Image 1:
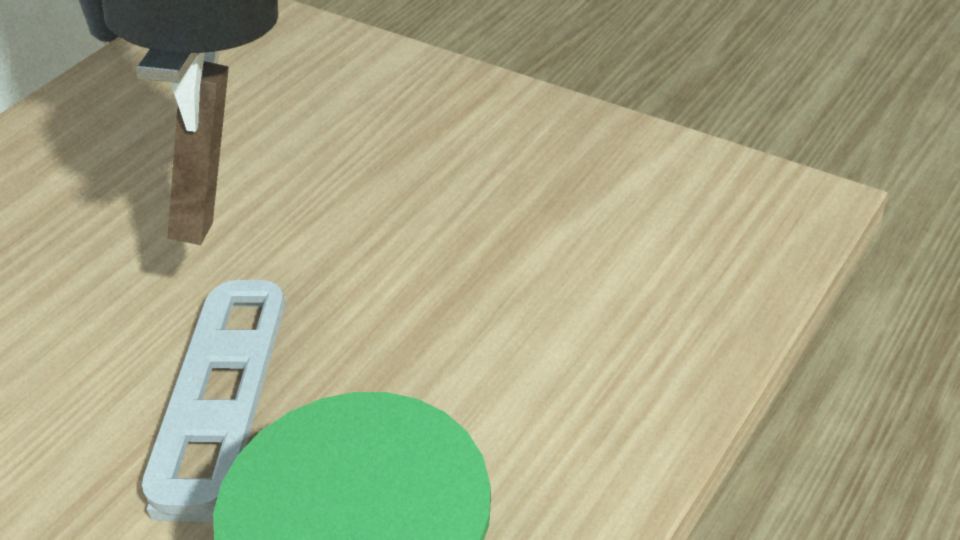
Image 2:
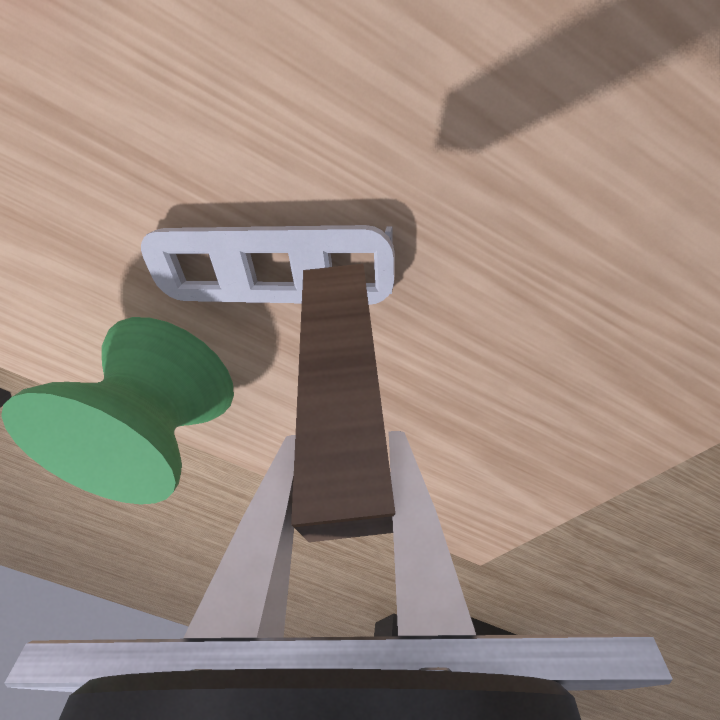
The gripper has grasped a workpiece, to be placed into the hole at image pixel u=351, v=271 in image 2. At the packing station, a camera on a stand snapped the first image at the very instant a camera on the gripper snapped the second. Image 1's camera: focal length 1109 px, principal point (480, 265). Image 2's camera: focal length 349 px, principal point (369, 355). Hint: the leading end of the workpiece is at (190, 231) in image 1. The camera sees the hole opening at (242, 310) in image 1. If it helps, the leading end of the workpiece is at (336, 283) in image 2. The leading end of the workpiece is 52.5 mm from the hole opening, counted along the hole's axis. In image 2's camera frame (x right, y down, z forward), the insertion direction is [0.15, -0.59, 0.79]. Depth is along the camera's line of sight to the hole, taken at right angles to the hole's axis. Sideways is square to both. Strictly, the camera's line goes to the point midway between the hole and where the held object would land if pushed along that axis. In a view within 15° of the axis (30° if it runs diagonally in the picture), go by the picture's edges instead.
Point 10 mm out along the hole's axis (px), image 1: (238, 297)
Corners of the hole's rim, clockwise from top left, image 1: (230, 293), (265, 293), (255, 327), (219, 327)
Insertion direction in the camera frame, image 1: [0.07, 0.72, 0.69]
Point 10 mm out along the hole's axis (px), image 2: (347, 279)
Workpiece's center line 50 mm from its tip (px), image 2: (341, 389)
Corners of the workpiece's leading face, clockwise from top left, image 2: (304, 270), (362, 263), (365, 296), (312, 301)
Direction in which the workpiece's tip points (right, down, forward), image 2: [-0.09, -0.78, 0.62]
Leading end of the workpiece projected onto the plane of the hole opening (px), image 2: (359, 240)
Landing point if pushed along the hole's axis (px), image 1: (214, 302)
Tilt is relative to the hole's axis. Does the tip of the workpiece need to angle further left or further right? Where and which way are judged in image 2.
Further right
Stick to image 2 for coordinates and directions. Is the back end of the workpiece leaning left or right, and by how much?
Right, 18.6°
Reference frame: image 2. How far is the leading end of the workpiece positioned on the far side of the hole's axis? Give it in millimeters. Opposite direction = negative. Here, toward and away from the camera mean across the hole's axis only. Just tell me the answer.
-17.6
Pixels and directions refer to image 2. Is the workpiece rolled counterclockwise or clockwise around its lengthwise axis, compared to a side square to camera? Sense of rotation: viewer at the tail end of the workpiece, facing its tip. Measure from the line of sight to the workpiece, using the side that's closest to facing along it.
Counterclockwise
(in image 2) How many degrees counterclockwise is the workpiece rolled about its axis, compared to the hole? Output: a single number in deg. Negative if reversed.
0.0
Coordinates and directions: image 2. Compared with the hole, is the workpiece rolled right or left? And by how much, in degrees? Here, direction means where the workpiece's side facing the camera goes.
0.0°
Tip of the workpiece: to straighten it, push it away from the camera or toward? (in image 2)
Away
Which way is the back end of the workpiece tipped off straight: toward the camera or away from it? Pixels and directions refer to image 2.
The back end is tipped away from the camera.
